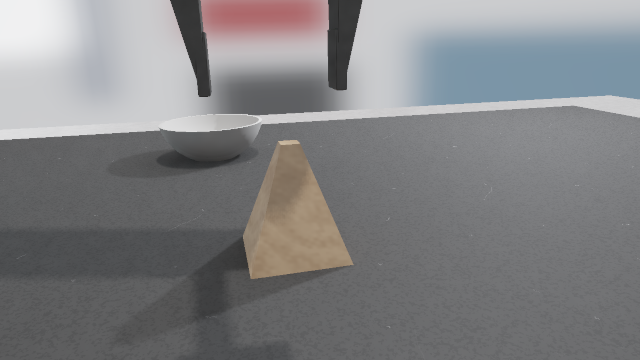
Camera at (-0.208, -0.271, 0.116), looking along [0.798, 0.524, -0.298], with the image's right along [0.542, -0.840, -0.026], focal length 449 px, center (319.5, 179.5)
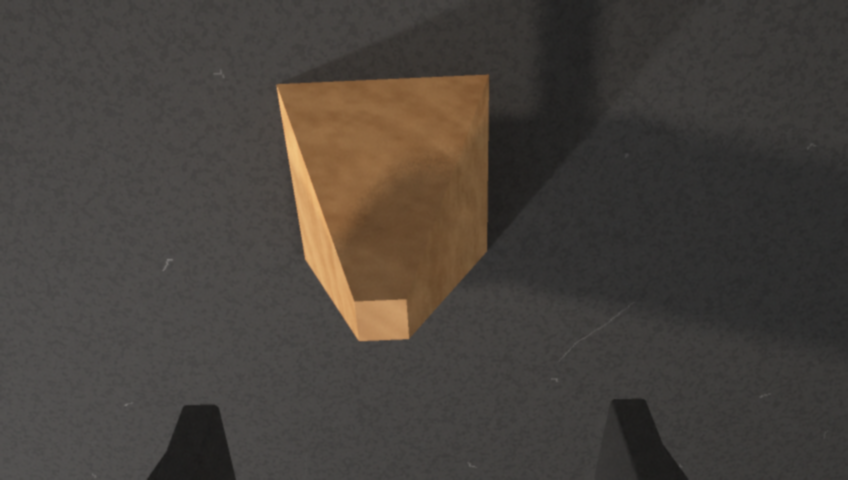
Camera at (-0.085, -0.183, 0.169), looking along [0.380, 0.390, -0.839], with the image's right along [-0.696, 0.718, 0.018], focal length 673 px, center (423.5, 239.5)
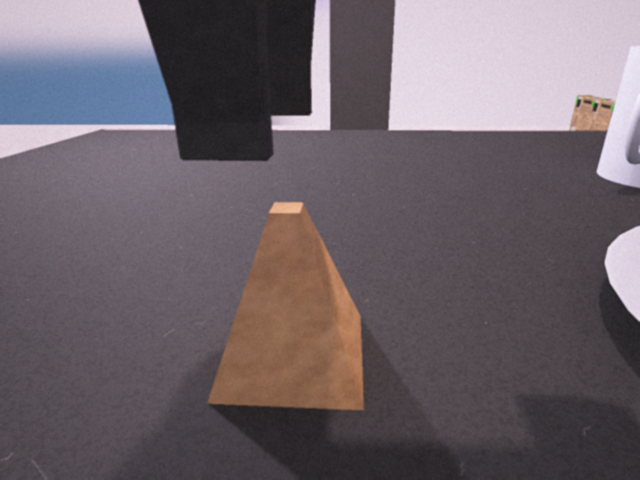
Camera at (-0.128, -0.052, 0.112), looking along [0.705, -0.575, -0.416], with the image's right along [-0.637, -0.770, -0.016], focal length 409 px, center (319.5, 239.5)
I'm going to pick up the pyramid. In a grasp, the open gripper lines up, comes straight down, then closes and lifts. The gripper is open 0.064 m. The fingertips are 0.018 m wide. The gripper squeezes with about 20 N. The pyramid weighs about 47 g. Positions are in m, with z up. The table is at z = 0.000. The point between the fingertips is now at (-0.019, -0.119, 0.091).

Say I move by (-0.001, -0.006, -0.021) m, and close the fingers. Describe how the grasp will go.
The fingers miss it, and close on air.

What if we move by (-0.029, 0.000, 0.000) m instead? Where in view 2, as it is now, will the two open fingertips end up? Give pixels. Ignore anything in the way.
(340, 350) and (751, 345)

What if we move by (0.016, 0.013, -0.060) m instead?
(285, 315) and (528, 312)

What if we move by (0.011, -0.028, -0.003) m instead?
(55, 387) and (442, 381)
